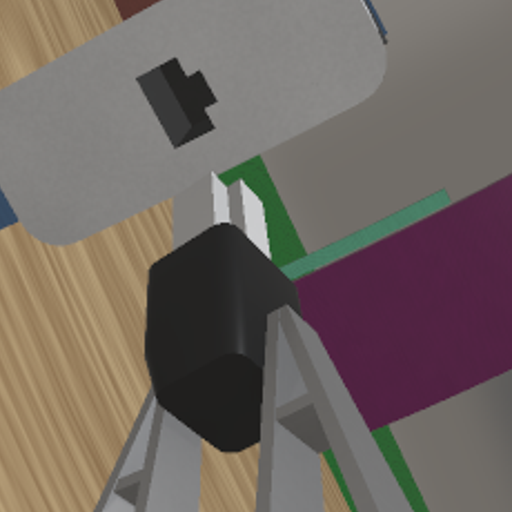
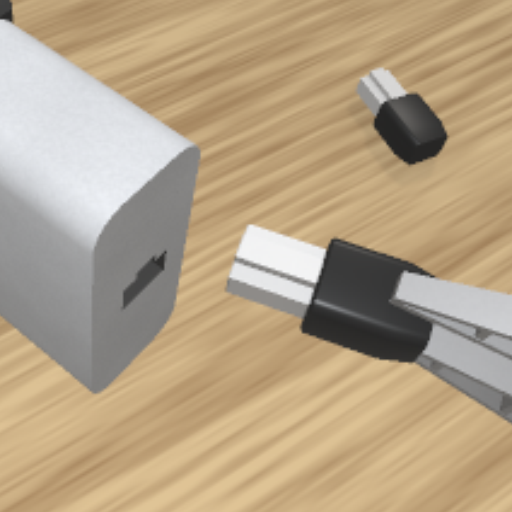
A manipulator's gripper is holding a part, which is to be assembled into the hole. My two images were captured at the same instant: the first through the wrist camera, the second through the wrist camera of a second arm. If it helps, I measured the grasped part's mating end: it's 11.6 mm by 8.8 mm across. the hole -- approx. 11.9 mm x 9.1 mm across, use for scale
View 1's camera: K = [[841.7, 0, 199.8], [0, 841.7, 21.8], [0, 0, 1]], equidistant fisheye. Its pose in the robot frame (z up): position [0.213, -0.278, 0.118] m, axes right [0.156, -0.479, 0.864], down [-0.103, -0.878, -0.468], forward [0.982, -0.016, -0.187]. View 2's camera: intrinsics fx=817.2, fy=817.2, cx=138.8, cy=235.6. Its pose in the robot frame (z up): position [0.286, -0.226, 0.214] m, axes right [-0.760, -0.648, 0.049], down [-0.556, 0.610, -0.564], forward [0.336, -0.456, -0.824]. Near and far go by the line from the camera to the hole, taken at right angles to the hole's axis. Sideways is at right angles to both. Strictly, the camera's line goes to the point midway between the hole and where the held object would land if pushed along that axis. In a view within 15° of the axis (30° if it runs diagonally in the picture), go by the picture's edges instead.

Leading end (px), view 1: (218, 211)
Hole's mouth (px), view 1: (175, 103)
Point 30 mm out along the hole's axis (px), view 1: (125, 156)
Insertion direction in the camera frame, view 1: [0.16, -0.10, 0.98]
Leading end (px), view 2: (236, 257)
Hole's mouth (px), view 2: (144, 280)
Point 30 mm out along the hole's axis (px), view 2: (279, 382)
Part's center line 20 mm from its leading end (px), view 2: (342, 293)
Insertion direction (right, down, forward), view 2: [-0.76, -0.56, 0.34]
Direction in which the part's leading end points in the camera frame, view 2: [-0.93, -0.32, 0.18]
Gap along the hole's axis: 9.8 mm
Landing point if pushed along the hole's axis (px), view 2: (195, 228)
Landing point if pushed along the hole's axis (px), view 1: (227, 189)
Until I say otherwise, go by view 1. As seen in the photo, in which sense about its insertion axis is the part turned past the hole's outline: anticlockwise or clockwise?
anticlockwise
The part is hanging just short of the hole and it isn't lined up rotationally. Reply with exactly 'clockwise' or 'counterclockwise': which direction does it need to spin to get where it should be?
clockwise
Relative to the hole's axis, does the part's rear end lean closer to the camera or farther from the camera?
Farther
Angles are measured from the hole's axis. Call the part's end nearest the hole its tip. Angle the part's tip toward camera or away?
away
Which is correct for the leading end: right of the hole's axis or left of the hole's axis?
Right
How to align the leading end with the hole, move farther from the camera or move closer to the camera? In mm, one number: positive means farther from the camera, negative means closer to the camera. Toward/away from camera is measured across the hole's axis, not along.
-7.0
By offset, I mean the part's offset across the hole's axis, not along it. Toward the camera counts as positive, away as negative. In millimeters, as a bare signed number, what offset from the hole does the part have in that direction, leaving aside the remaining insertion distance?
-7.0
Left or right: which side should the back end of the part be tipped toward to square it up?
Left
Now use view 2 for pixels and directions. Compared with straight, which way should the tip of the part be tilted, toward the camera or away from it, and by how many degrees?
Away from the camera, 9°
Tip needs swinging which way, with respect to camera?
Away from the camera.
